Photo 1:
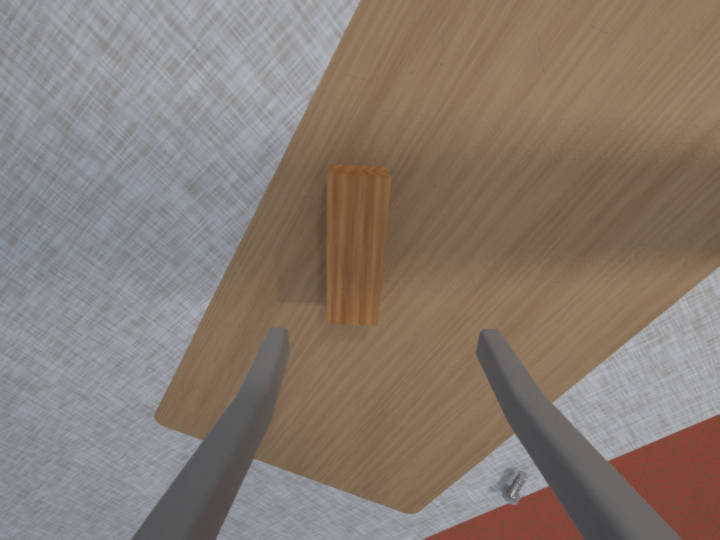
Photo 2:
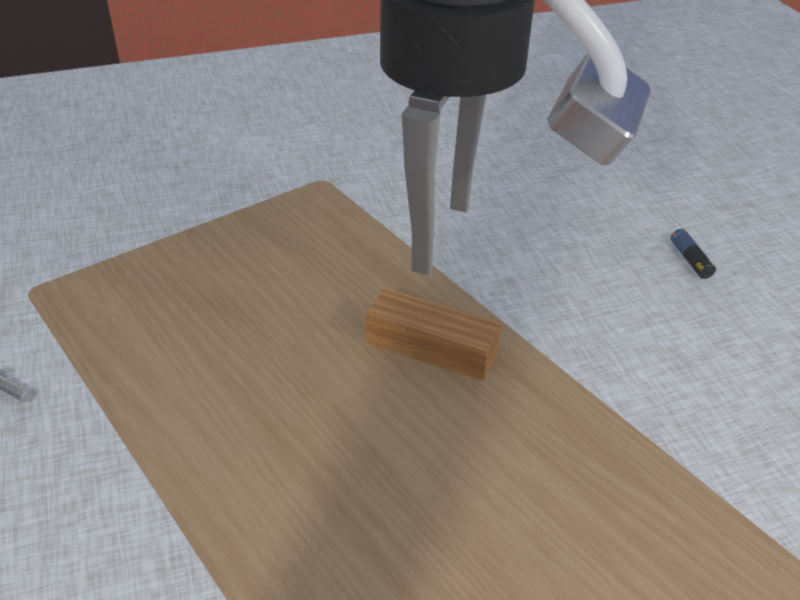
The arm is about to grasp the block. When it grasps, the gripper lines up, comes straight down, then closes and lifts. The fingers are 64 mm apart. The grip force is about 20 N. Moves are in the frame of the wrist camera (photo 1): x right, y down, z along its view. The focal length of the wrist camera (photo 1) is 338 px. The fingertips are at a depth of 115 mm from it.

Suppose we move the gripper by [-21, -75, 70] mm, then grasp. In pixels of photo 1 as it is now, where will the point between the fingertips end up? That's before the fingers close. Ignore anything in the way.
[337, 177]

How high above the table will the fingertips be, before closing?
10 mm

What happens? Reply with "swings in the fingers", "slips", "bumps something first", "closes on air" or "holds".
holds
